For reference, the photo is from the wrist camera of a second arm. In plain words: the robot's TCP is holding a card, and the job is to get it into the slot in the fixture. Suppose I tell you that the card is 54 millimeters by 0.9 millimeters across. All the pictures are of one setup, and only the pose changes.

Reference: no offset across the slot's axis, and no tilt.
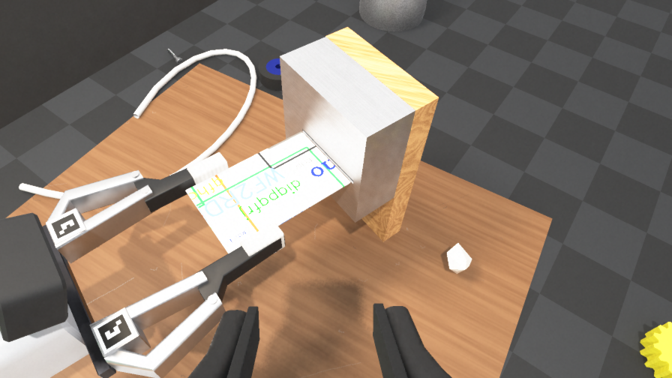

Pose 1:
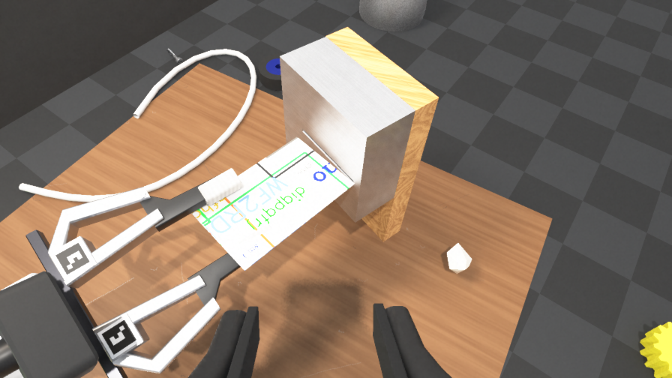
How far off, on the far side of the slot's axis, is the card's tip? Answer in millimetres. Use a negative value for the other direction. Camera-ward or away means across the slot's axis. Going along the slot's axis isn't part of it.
-1

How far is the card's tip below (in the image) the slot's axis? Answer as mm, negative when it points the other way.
2

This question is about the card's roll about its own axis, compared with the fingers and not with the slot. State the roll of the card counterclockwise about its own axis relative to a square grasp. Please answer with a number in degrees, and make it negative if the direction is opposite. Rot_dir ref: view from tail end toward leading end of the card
23

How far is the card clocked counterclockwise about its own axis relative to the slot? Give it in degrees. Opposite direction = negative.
0

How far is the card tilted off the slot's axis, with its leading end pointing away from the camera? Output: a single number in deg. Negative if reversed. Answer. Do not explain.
4
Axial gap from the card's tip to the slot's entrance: 4 mm

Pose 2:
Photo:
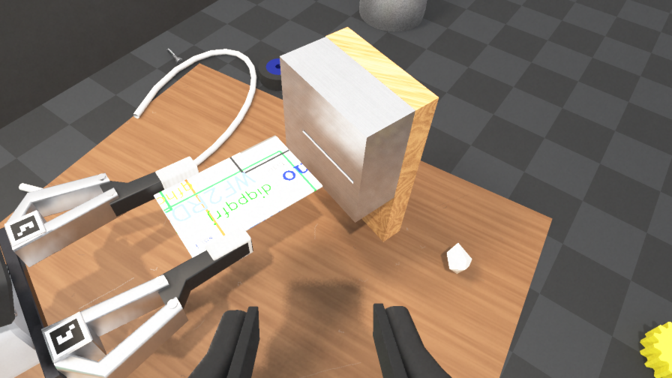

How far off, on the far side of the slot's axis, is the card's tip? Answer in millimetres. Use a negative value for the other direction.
2

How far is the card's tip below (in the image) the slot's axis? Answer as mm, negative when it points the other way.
-6

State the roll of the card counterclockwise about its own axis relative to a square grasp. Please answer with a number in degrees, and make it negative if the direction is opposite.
0

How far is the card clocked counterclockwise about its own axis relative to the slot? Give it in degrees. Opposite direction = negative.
2

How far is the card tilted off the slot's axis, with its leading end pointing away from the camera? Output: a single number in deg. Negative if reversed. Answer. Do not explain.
0
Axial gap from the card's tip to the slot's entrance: 19 mm

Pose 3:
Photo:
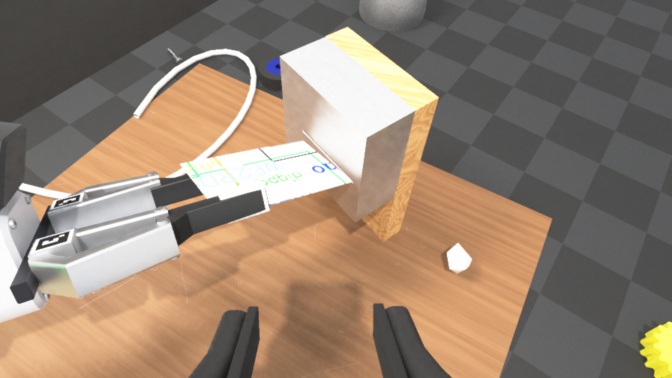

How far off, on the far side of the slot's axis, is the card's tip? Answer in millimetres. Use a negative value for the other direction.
-2

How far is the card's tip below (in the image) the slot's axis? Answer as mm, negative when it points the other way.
3

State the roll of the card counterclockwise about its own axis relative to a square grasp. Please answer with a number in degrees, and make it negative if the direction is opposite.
-19

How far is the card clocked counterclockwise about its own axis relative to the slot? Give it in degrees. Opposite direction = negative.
11

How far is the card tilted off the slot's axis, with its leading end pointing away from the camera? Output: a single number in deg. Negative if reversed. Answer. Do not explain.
14
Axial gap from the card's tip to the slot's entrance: 3 mm

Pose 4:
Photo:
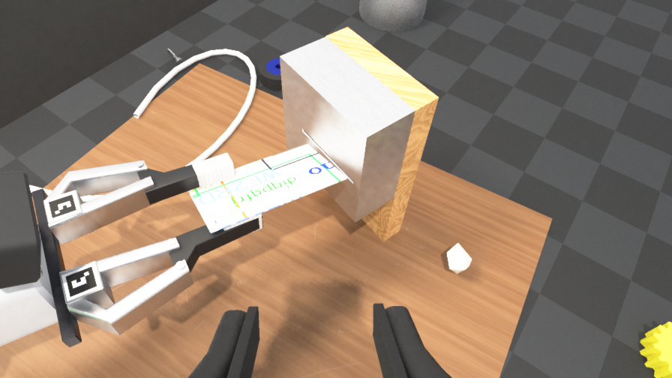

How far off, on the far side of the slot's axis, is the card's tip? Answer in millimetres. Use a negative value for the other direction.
-2

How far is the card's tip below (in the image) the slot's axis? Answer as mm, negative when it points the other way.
3

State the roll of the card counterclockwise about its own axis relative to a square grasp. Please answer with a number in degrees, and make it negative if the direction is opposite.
19

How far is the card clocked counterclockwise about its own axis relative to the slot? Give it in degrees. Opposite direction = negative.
19

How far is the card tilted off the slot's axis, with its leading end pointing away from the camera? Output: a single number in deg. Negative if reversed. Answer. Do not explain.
-1
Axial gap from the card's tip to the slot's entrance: 3 mm

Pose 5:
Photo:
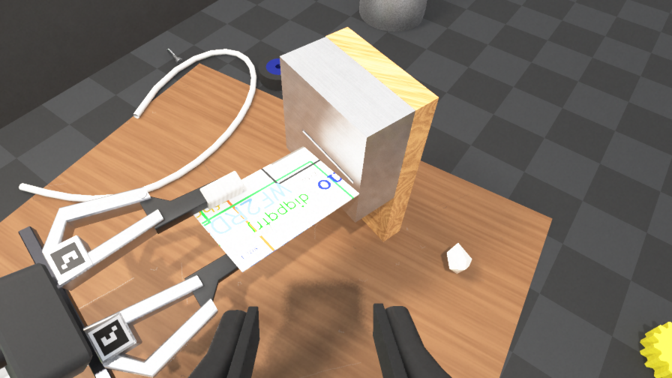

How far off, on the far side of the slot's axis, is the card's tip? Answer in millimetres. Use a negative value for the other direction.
-4

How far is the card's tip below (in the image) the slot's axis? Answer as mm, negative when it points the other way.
9

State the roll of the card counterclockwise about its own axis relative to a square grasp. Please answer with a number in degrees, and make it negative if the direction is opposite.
24

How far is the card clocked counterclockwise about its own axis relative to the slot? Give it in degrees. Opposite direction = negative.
3

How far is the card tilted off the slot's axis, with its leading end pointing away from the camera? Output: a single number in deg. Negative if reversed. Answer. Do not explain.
7
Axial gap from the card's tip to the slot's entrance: 5 mm

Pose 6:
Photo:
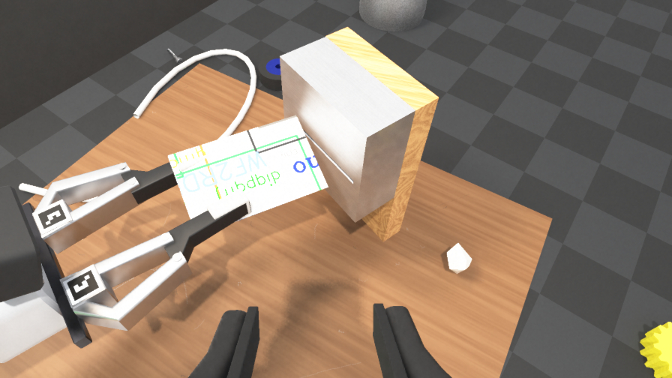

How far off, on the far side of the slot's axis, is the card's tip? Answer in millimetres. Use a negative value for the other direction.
3

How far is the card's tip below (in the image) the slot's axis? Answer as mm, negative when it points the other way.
-7

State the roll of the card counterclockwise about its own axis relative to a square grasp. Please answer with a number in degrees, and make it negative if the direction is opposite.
-20

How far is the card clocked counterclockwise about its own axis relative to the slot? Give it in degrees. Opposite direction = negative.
-20

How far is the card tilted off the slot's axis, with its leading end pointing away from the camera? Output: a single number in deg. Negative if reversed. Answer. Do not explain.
-7
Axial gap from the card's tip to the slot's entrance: 6 mm

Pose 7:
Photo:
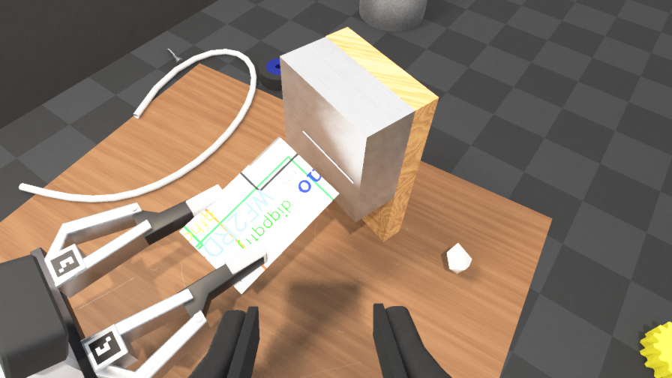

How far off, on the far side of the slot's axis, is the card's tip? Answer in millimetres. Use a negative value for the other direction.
0

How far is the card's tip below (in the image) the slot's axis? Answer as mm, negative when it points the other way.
0

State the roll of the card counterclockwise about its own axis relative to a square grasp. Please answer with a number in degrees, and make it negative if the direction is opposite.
-17

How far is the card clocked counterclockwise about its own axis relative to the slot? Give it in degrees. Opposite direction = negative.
-21

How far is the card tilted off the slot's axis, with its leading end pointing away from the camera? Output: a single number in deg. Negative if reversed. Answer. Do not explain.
-10
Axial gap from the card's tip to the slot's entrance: 14 mm
